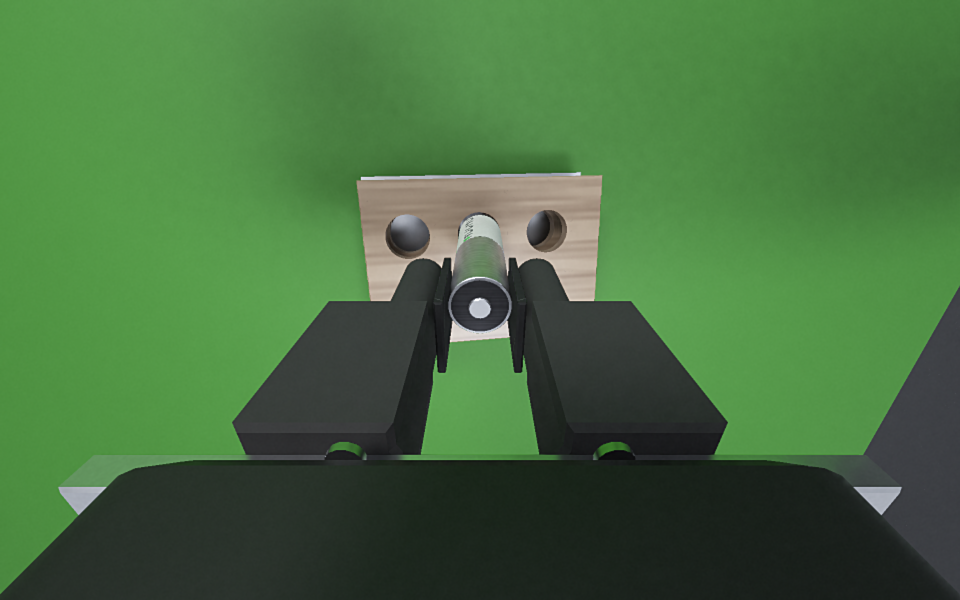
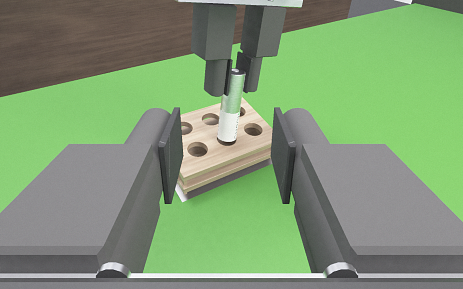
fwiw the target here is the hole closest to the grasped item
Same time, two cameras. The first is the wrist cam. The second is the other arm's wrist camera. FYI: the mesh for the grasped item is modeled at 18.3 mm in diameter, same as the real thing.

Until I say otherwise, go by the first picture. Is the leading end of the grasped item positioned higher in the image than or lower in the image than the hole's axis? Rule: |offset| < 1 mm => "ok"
ok

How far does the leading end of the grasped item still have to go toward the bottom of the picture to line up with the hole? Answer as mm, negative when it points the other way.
0

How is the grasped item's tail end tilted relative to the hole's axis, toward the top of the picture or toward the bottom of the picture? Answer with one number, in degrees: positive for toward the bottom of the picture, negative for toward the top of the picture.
12

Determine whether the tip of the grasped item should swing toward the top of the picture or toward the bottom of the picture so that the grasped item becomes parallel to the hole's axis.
down

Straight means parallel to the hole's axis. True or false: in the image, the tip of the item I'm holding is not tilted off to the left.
True

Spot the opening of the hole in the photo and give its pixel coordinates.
(479, 234)

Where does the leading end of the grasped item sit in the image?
(480, 235)

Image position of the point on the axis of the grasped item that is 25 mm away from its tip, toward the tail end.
(480, 255)

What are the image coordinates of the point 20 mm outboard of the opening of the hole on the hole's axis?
(486, 239)

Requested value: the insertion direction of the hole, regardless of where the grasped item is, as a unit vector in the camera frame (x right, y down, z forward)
[-0.14, -0.27, 0.95]

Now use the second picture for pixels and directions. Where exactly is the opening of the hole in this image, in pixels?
(226, 138)

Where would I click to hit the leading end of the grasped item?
(226, 137)

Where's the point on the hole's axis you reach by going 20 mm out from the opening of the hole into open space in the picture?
(228, 123)

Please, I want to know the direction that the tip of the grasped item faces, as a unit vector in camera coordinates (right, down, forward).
[-0.11, 0.85, 0.51]

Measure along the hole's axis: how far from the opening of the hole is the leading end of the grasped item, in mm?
2 mm

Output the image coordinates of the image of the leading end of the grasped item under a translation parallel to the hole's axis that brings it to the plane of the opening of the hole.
(226, 138)

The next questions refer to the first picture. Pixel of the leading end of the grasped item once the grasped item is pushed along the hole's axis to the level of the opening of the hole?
(479, 234)
